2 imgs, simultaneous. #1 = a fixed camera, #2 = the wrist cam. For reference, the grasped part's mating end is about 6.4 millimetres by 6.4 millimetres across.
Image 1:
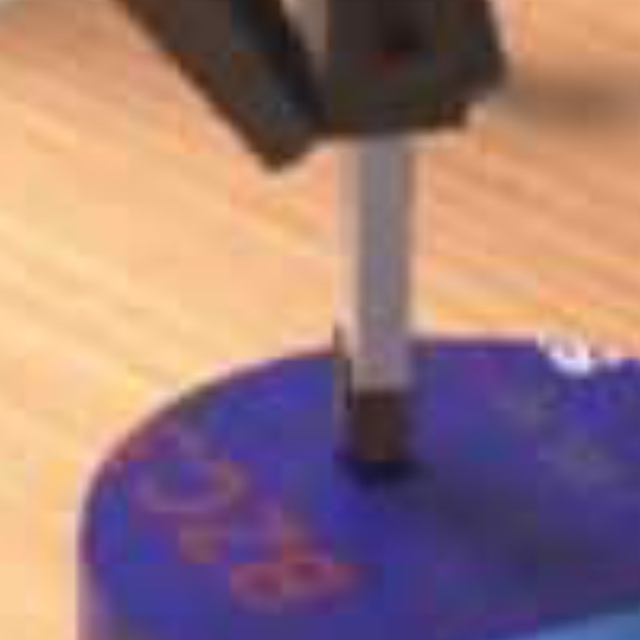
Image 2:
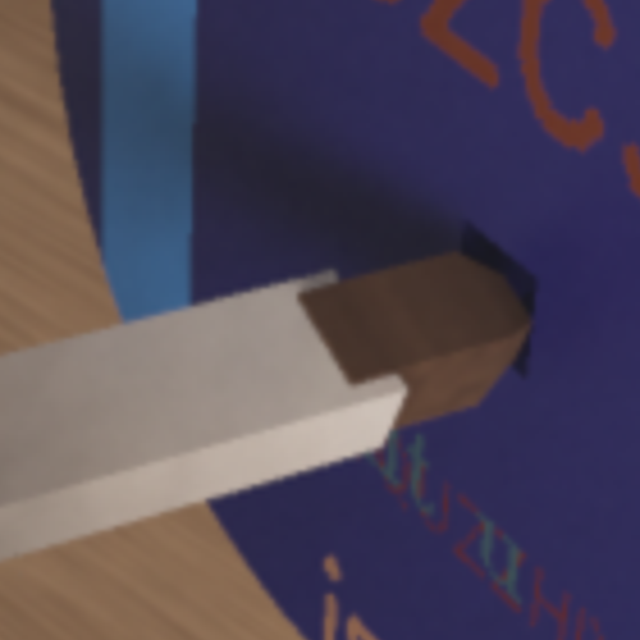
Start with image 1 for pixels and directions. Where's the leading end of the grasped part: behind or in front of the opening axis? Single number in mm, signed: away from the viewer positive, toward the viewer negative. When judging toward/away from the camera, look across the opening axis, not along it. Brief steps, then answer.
Image 1: tip at (371,452), opening at (379,463)
Image 2: tip at (508,316), opening at (495,298)
Let g be the gap along the axis, d the offset away from image 1's camera, and s the offset to the right in image 1
s ≈ -0.8 mm
In image 1 it looks 1.0 mm out along the axis: 0.86 g + 0.51 d = 1.0
In image 2 it looks 1.2 mm across the axis (down is positive): 0.96 d + 0.29 s = 1.2
Solving: g = 0.3 mm, d = 1.5 mm
=> +1.5

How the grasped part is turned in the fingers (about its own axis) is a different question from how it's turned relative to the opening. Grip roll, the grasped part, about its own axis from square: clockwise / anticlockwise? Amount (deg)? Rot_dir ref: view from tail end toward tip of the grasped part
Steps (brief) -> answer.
Across its tip, its midline runs from (353,453) to (389,450)
Square in the fingers, that would run from (357,458) to (385,446)
So it's rolled about 27° clockwise
=> clockwise, 27°

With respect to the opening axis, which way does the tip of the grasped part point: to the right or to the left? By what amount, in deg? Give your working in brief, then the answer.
Tip at (371,452)
30 mm back along its center line: (377,184)
If it were straight, that would be at (382,175)
The difference has a component of 4.7 px to the left
At about 10.78 px/mm, that's 4.7 / 10.78 = 0.4 mm
Its tail end leans asin(0.4 / 30) = 1° that way, so its tip points to the right
=> right, 1°

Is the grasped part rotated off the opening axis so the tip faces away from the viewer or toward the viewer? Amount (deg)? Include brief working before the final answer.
If it were straight, the grasped part would be seen about 59° from end-on
It's seen about 56° from end-on
Its tail end leans 59 - 56 = 3° toward the viewer, so its tip points away from the viewer
=> away, 3°

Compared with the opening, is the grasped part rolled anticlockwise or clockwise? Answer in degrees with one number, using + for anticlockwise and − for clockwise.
-19

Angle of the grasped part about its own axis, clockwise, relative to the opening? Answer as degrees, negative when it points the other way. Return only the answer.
+19

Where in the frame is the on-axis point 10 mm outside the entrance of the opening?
(382,372)

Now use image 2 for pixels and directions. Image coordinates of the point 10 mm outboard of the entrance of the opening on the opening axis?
(350,349)

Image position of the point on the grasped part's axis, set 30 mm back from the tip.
(29,449)

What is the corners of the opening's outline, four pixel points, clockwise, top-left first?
(463,217), (537,278), (526,380), (455,318)

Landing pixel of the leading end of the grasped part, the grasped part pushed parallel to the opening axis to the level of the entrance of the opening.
(512,315)

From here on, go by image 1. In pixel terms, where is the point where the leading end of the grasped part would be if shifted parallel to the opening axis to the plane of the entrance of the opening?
(371,454)

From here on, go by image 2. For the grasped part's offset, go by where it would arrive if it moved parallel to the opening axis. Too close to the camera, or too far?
Too close.

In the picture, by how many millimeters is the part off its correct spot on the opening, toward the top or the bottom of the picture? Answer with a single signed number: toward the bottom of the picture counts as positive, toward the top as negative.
+1.2 mm

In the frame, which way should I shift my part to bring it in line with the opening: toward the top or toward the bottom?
top
